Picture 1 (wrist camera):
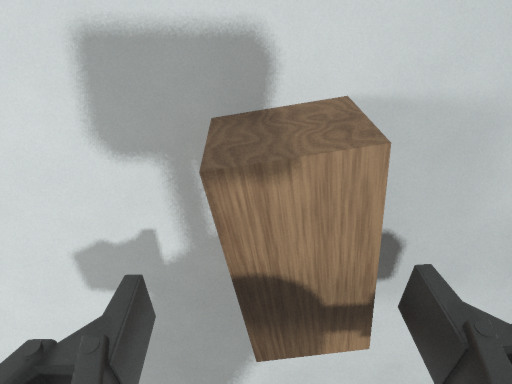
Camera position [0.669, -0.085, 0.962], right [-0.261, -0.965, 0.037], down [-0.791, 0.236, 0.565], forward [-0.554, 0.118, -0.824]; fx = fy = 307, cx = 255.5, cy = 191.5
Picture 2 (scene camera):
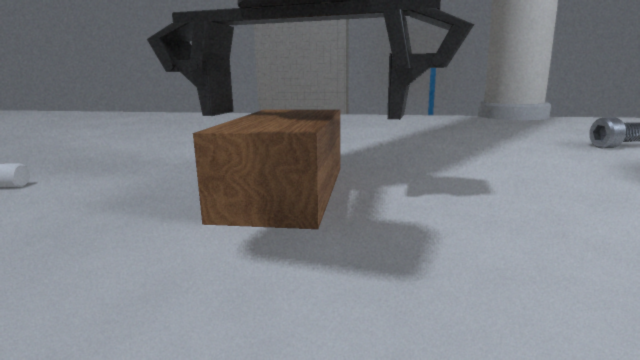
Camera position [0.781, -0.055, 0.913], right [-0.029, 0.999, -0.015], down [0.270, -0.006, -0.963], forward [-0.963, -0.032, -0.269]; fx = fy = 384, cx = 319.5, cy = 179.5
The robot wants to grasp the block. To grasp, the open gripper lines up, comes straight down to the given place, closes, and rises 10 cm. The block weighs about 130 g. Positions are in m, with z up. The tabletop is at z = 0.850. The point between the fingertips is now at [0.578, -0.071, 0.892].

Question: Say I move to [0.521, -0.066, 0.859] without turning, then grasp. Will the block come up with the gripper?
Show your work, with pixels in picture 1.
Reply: Open fingertips: [202, 311] and [368, 304]
Their height above the table: 0.009 m
Way in: clear.
The fingers overlap it by 0.031 m from their tips.
Width at the pads: 0.050 m
Once gripped, the pads press on it about 20° from head-on.
Weight: about 130 g
Center of mass: [297, 243], 0.051 m horizontally from the middle of where it's gripped
The pads can hold that.
Answer: Yes

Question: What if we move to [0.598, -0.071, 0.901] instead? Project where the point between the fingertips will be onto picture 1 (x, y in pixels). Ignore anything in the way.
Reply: [267, 275]

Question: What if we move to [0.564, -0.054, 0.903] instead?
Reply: [244, 349]
